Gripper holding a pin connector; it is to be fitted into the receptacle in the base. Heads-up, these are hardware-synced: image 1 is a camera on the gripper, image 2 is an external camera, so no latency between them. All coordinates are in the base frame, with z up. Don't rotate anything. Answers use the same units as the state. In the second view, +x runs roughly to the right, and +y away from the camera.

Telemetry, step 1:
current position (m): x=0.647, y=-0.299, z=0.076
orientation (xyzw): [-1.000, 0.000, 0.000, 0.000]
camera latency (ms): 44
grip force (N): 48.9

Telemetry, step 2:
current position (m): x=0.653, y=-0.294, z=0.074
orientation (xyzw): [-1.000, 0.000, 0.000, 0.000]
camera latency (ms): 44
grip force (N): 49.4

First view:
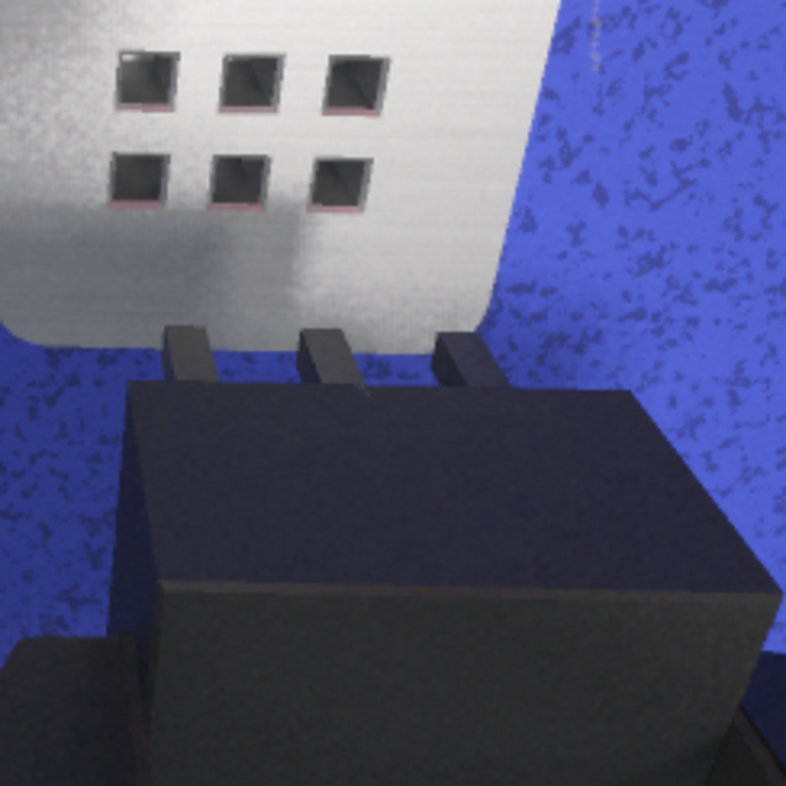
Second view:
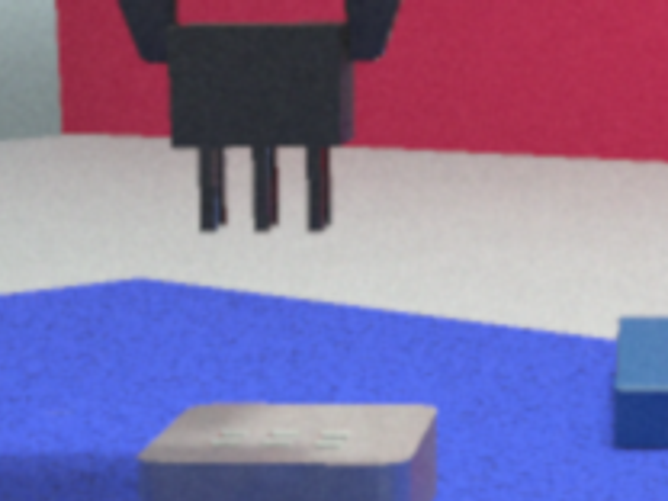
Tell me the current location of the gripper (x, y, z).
x=0.653, y=-0.294, z=0.074

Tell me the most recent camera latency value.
44 ms

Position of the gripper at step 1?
x=0.647, y=-0.299, z=0.076
